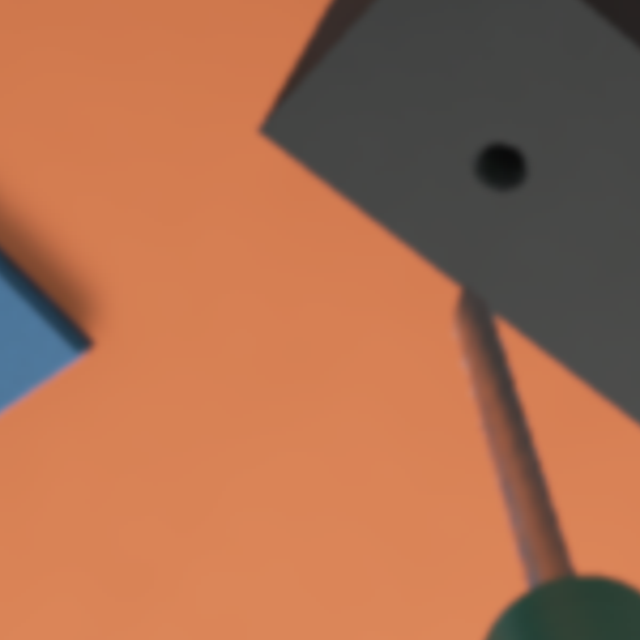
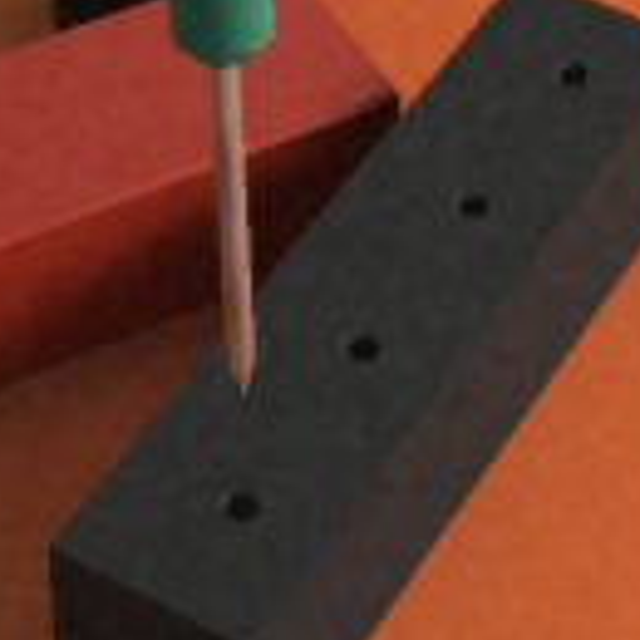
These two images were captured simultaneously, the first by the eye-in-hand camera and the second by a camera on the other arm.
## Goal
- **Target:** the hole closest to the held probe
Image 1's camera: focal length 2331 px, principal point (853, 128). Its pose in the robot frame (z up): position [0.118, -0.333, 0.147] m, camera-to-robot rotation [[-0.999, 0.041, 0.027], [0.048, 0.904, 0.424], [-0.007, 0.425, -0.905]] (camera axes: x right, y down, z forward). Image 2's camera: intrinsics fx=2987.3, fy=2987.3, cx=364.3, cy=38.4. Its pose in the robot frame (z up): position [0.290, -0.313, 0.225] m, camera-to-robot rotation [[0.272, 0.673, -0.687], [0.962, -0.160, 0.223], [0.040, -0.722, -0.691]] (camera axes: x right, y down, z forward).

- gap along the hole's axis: 15 mm
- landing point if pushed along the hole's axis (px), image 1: (502, 166)
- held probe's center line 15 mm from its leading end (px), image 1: (507, 434)
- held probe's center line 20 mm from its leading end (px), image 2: (229, 175)
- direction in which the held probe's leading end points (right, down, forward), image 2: [0.03, 0.89, 0.46]
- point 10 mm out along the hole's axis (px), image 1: (474, 245)
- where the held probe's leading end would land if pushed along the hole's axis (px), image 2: (240, 504)
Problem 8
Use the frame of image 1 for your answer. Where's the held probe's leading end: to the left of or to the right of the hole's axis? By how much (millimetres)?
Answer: 0 mm
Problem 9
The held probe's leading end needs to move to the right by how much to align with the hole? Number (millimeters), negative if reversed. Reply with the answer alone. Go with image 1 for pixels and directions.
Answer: 0
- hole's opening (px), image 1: (500, 165)
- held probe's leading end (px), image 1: (463, 287)
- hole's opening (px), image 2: (240, 505)
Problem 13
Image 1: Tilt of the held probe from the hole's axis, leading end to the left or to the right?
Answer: left
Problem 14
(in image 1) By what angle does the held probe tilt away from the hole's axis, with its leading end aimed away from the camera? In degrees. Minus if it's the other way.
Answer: 6
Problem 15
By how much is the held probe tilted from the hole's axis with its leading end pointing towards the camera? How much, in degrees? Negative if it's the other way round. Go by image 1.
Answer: -6
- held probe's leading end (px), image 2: (242, 392)
